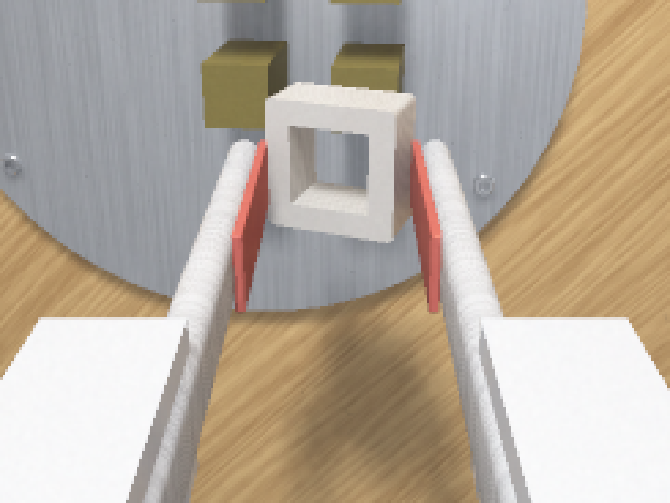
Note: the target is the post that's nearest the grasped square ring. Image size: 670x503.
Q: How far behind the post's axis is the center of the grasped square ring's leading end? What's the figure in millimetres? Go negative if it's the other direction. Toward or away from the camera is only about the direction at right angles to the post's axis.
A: 3.5

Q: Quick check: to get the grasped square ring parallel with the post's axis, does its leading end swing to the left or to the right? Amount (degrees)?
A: left, 14°

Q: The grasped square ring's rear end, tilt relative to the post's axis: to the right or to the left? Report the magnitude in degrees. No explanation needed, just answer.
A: left, 14°
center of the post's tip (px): x=364, y=101
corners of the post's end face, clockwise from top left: x=330, y=67, x=398, y=69, x=397, y=134, x=330, y=132
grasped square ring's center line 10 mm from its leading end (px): x=333, y=166
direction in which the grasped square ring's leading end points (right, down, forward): [0.36, -0.31, 0.88]
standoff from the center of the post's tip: 20.4 mm
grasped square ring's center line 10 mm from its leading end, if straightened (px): x=346, y=168
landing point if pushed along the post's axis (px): x=363, y=117
